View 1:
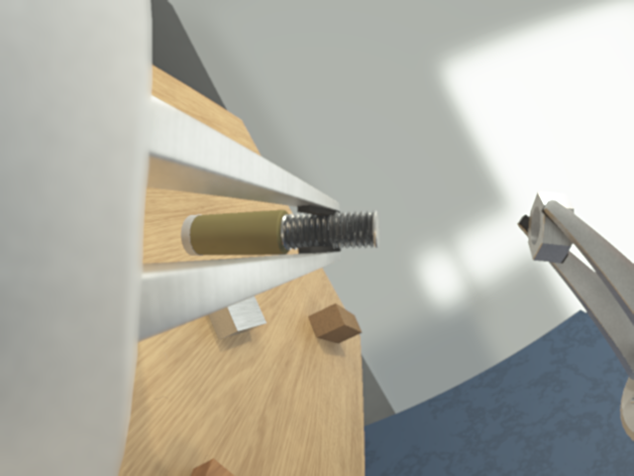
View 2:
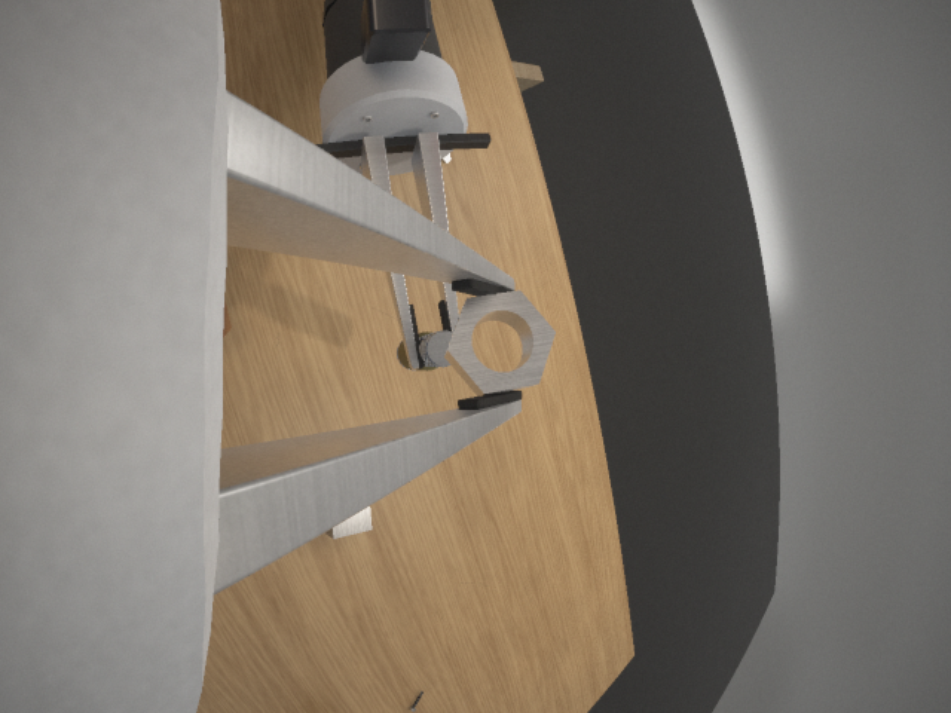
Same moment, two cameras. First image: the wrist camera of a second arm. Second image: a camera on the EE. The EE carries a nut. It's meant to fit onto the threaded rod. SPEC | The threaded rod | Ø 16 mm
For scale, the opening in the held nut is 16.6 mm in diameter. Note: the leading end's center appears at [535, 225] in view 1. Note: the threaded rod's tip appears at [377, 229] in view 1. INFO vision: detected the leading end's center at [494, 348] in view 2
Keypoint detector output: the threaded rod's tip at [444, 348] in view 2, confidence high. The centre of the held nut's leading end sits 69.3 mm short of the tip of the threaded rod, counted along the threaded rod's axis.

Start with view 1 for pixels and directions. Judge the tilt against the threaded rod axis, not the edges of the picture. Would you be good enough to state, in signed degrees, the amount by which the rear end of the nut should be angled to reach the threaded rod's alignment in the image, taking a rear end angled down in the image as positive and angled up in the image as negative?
-7°
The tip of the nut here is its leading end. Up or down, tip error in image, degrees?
Up 7°
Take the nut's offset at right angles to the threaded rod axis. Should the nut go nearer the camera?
Yes
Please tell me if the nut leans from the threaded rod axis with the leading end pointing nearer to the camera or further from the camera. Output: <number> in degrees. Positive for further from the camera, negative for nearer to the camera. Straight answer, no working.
+8
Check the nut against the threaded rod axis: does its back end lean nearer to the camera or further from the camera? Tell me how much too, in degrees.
nearer, 8°
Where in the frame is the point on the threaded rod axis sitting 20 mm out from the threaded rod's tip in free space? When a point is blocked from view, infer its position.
[425, 227]
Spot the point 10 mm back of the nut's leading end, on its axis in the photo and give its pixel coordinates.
[556, 227]
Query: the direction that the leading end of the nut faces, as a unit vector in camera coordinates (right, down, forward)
[-0.92, -0.09, 0.38]
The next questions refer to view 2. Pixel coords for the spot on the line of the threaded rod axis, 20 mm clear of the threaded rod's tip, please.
[454, 347]
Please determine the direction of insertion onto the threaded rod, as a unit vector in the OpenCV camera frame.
[-0.27, 0.02, 0.96]
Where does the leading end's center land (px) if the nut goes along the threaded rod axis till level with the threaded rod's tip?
[444, 353]
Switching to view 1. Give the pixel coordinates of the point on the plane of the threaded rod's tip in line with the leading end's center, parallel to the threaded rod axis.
[377, 229]
